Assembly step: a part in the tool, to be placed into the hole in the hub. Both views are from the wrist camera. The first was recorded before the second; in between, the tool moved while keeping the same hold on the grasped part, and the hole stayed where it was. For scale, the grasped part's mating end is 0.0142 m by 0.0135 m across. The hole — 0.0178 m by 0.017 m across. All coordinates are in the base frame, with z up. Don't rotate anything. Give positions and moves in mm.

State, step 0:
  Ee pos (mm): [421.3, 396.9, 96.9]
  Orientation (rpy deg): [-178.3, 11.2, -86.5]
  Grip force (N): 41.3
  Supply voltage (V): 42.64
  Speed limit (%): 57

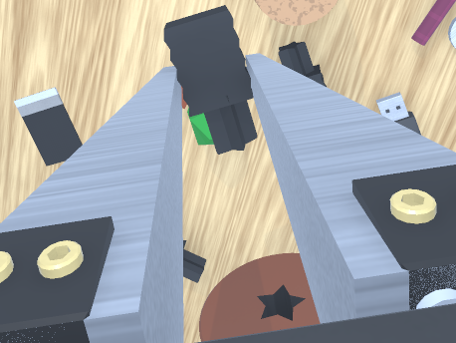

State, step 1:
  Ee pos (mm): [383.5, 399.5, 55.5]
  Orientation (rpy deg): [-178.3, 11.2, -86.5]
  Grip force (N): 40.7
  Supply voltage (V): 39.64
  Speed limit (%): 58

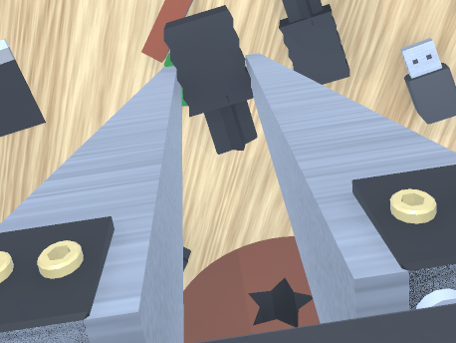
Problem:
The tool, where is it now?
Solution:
[383.5, 399.5, 55.5]
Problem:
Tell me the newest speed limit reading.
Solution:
58%
